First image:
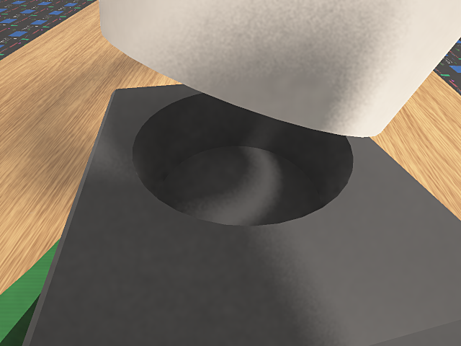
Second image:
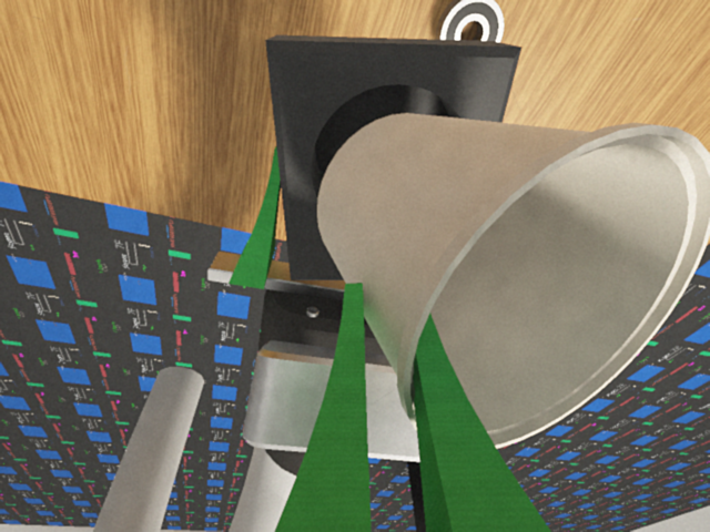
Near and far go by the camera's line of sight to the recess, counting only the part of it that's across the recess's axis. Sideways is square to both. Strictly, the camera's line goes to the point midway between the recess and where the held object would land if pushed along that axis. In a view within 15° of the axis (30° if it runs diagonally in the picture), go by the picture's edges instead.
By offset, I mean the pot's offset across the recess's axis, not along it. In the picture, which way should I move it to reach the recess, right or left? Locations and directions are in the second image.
right

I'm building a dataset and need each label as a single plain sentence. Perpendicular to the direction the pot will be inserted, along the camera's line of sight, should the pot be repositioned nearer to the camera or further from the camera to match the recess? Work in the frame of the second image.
It should be repositioned nearer to the camera.

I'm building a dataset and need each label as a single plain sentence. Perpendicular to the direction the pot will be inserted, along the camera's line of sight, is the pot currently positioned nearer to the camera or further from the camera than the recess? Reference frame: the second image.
It is positioned further from the camera.

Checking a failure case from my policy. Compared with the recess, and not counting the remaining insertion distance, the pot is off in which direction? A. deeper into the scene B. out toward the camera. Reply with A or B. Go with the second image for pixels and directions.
A

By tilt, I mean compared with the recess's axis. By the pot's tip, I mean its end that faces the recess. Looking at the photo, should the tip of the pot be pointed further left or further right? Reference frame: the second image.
It should be pointed further right.

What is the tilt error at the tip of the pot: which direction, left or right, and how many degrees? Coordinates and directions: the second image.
Left, 20°

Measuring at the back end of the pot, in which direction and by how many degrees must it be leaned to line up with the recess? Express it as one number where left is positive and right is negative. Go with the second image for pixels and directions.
+20°
